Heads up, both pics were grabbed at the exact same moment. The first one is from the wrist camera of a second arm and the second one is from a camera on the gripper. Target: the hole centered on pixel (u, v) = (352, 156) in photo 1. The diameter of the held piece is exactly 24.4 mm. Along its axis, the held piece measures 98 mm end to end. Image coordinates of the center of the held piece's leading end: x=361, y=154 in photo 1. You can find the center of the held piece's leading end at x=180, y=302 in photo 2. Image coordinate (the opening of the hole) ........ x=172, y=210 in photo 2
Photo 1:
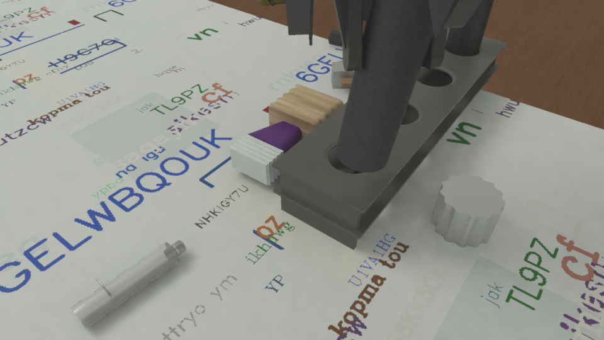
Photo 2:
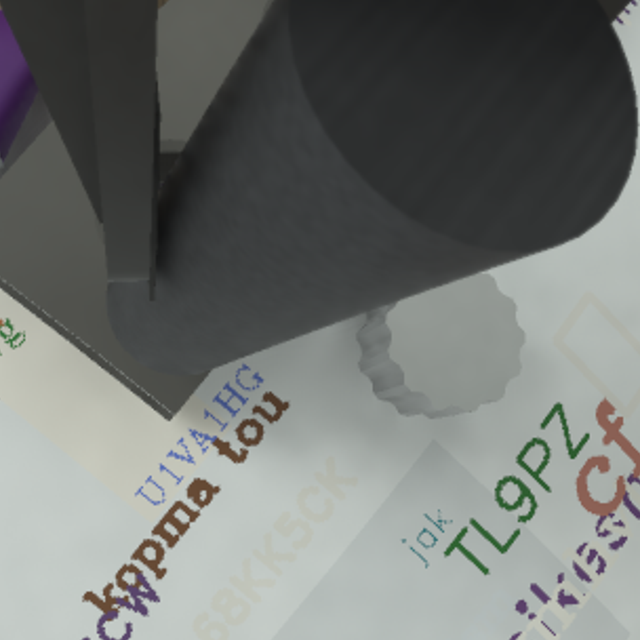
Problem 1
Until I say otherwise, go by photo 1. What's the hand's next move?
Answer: Swing the held piece's upper end 7.0° left, pivoting on its lower end. Shift the held piece 4.6 mm left and 21.7 mm away from the camera. Then slide it straight in.
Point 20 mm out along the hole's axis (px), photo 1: x=355, y=125
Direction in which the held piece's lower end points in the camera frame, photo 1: [-0.12, 0.72, 0.68]
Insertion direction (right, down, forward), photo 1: [-0.01, 0.74, 0.67]
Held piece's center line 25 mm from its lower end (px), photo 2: x=213, y=274
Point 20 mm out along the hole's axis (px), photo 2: x=179, y=175
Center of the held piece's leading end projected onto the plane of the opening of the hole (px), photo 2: x=172, y=323
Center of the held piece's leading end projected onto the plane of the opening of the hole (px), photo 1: x=357, y=185
